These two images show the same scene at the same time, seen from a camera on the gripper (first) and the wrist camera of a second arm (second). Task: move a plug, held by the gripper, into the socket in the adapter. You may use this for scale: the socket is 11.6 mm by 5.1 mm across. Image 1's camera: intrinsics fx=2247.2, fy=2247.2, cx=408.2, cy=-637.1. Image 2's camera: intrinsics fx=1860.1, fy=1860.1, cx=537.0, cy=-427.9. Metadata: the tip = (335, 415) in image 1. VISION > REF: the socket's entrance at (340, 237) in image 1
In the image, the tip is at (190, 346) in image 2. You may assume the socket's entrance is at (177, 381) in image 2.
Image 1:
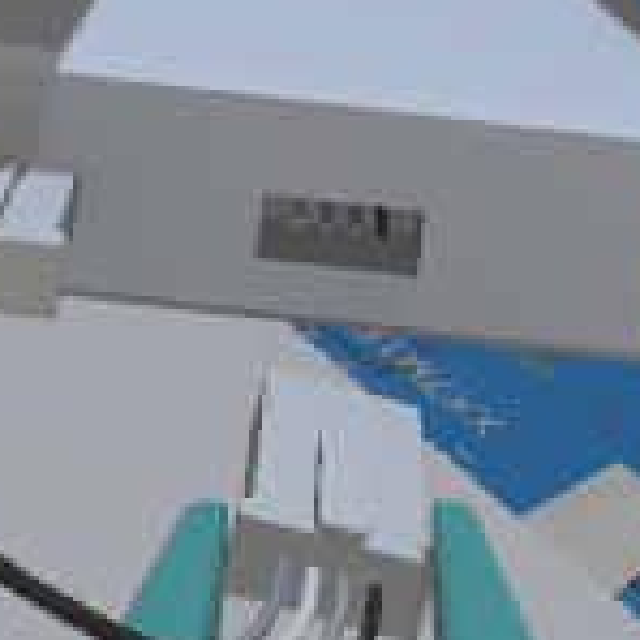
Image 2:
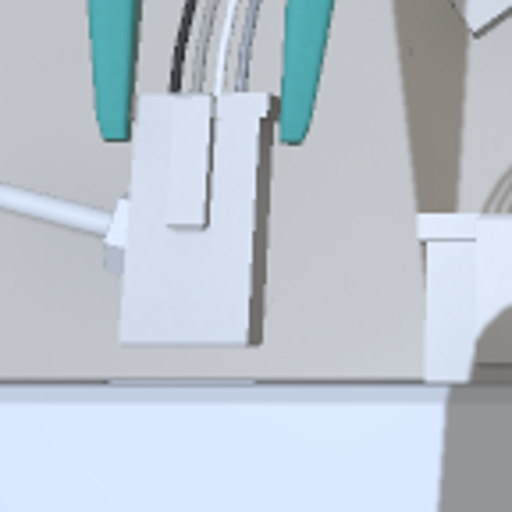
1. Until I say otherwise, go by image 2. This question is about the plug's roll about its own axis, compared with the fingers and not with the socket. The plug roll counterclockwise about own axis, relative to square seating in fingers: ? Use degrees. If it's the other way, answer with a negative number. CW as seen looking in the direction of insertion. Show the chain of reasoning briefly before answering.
Across its tip, its midline runs from (127, 346) to (254, 346)
Square in the fingers, that would run from (123, 346) to (257, 346)
So it's rolled about 15° clockwise
Answer: -15
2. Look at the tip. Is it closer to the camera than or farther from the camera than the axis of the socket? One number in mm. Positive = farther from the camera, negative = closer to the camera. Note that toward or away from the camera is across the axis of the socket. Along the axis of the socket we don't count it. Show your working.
Image 2: tip at (190, 346), socket at (177, 381)
Image 1: tip at (335, 415), socket at (340, 237)
Let g be the gap along the axis, d the offset away from image 2's camera, and s the offset to the right in image 2
s ≈ 0.9 mm
In image 2 it looks 2.6 mm out along the axis: 1.0 g + 0.03 d = 2.6
In image 1 it looks 11.6 mm out along the axis: 0.39 g + 0.92 d + 0.08 s = 11.6
Solving: g = 2.3 mm, d = 11.6 mm
Answer: 11.6
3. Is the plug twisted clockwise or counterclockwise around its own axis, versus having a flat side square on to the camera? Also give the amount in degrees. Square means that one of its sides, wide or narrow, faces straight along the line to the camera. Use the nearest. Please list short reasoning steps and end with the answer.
Across its tip, its midline runs from (127, 346) to (254, 346)
Square to the camera, that would run from (123, 346) to (257, 346)
So it's rolled about 18° clockwise
Answer: 18° clockwise
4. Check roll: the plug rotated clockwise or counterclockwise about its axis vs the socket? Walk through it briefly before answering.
Across its tip, its midline runs from (127, 346) to (254, 346)
Matched to the socket, that would run from (124, 346) to (257, 346)
So it's rolled about 9° clockwise
Answer: Clockwise
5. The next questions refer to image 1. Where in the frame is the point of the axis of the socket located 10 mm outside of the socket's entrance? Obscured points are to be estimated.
(337, 300)
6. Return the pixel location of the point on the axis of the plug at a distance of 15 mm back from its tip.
(330, 533)
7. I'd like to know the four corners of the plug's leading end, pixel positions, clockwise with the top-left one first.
(267, 364), (419, 405), (402, 466), (250, 426)
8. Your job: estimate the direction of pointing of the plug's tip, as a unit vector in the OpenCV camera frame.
[-0.01, -0.03, 1.00]
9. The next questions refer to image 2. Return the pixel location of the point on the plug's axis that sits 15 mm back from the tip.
(203, 158)
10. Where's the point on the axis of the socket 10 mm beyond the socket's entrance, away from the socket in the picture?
(186, 243)
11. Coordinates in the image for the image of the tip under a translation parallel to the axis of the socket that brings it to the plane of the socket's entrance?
(188, 377)
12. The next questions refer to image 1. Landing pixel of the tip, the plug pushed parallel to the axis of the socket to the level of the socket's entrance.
(335, 399)
